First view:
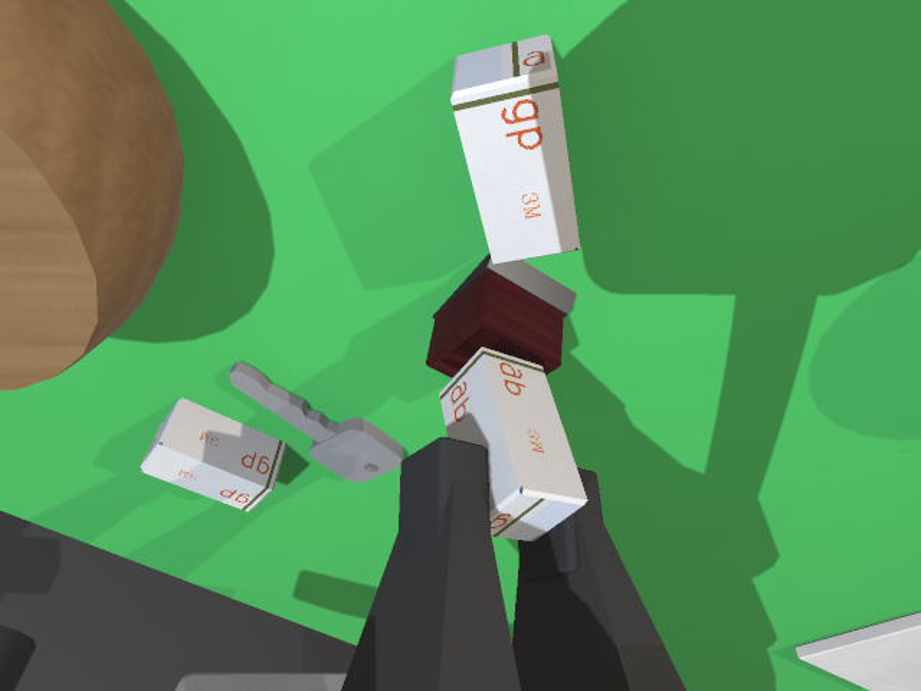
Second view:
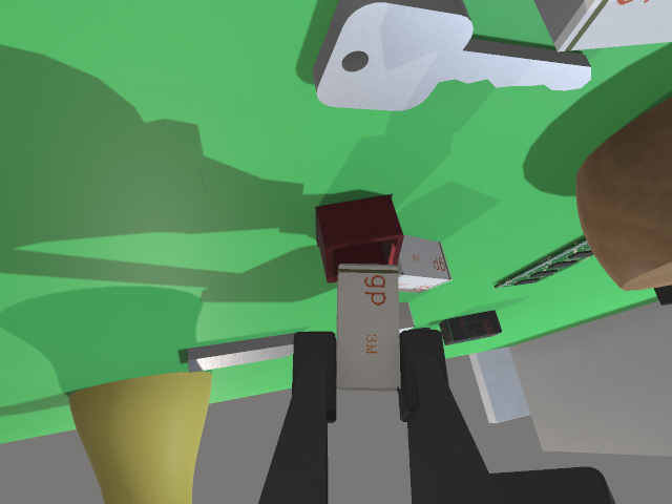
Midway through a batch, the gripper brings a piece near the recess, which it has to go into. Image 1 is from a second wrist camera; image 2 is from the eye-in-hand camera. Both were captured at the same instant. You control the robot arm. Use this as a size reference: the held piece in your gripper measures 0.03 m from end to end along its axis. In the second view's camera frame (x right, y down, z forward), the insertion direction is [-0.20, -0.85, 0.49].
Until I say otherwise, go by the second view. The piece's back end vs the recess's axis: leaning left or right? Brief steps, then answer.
Tip at (366, 270)
20 mm back along its center line: (365, 348)
If it were straight, that would be at (385, 342)
The difference has a component of 20.6 px left
At about 4.09 px/mm, that's 20.6 / 4.09 = 5.0 mm
Its back end leans asin(5.0 / 20) = 14° that way, so its tip points right
Final answer: Left

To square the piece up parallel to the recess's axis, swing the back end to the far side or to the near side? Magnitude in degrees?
Near side, 12 degrees
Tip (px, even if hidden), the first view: (489, 377)
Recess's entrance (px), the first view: (491, 364)
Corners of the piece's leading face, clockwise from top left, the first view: (481, 347), (536, 364), (497, 403), (443, 389)
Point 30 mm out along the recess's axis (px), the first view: (472, 508)
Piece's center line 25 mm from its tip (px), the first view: (520, 492)
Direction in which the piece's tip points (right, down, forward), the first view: [-0.17, -0.74, 0.65]
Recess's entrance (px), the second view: (363, 260)
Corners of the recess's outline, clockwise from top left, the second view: (334, 250), (394, 240), (388, 268), (334, 278)
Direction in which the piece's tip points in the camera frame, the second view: [0.02, -0.96, 0.29]
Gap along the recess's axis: 3.1 mm
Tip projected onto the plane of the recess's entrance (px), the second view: (363, 260)
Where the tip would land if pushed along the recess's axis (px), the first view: (491, 364)

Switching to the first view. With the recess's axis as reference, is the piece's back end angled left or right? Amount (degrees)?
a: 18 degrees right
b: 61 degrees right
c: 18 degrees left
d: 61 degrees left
a

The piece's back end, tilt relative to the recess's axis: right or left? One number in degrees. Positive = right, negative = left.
18
